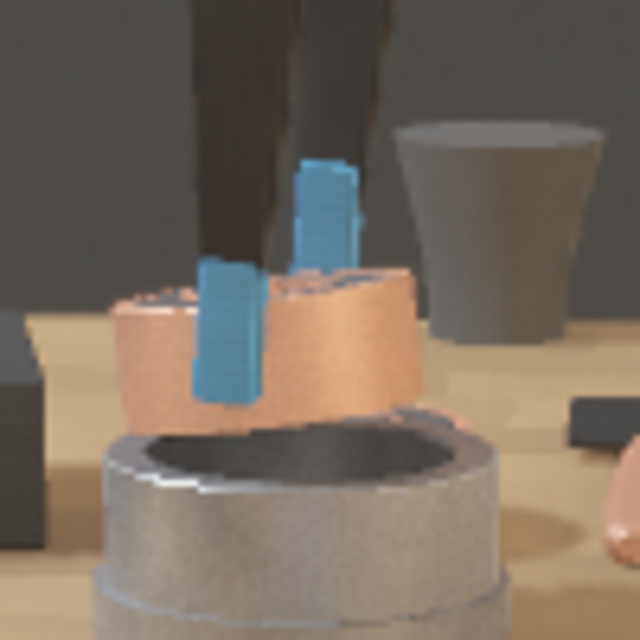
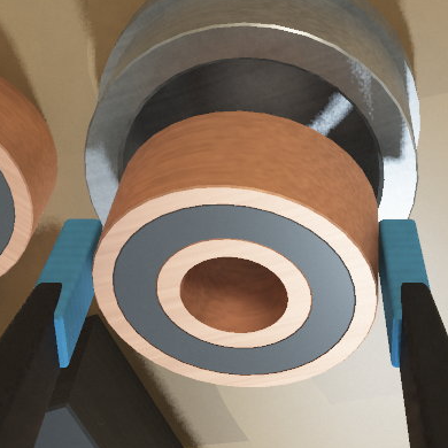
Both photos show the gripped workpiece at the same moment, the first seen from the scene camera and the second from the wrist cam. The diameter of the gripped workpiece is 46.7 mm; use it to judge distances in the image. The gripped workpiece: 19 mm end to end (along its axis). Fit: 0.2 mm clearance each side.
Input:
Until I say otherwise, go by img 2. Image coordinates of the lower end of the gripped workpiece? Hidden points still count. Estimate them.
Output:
[247, 217]
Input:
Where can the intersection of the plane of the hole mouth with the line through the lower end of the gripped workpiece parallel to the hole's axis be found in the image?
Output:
[250, 198]
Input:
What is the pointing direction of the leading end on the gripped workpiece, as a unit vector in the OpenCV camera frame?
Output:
[0.07, -0.58, 0.81]
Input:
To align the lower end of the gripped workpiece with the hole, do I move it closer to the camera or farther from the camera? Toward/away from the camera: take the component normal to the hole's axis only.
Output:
closer
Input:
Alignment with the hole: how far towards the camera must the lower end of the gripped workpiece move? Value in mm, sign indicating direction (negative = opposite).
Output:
+4.2
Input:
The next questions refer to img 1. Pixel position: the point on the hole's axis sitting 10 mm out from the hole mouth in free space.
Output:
[301, 386]
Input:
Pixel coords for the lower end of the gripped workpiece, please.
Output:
[275, 410]
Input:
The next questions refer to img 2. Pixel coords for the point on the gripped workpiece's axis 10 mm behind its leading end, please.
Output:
[240, 256]
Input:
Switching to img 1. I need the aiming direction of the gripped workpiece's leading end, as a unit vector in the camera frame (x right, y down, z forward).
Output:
[0.12, 0.99, 0.10]
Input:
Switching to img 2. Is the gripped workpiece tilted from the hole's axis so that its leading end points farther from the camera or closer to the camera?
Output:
closer
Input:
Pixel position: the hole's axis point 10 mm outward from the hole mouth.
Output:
[246, 209]
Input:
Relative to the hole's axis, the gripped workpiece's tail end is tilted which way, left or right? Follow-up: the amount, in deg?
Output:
1 deg left
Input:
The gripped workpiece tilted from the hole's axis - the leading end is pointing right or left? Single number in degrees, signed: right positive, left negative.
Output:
+1
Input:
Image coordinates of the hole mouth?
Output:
[250, 179]
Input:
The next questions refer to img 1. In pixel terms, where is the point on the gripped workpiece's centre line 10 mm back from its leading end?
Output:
[267, 346]
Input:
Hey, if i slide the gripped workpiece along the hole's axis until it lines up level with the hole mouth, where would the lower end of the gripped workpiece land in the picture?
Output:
[275, 448]
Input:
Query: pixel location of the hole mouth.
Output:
[301, 450]
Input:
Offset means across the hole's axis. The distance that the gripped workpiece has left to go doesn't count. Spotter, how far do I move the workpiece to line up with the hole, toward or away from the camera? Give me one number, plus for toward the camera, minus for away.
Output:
+1.3 mm
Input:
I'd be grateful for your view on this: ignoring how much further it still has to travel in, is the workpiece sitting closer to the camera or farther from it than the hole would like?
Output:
farther
